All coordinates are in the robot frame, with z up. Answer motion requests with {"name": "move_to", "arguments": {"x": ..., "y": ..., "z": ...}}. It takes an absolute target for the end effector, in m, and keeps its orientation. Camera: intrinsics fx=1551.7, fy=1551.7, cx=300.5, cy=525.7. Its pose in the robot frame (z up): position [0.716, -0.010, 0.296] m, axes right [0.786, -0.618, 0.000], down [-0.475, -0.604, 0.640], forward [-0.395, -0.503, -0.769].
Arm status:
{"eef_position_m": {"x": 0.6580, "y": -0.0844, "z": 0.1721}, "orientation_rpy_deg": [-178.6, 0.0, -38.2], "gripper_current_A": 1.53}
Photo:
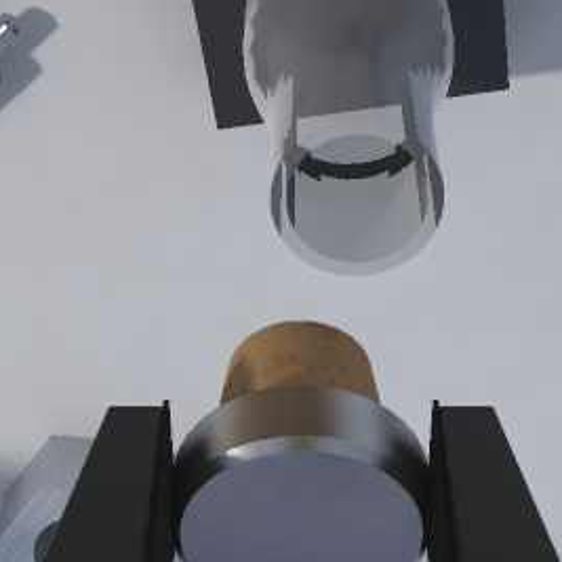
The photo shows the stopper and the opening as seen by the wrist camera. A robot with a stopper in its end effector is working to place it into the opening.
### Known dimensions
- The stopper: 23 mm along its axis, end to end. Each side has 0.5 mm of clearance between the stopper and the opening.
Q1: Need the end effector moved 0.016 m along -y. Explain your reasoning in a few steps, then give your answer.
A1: Now at {"x": 0.6580, "y": -0.0844, "z": 0.1721}
Move by {"x": 0.0000, "y": -0.0160, "z": 0.0000}
x: 0.6580 + 0.0000 = 0.6580
y: -0.0844 - 0.0160 = -0.1004
z: 0.1721 + 0.0000 = 0.1721
Final answer: {"name": "move_to", "arguments": {"x": 0.6580, "y": -0.1004, "z": 0.1721}}
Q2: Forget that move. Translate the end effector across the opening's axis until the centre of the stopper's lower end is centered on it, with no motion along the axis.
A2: {"name": "move_to", "arguments": {"x": 0.6602, "y": -0.0942, "z": 0.1721}}
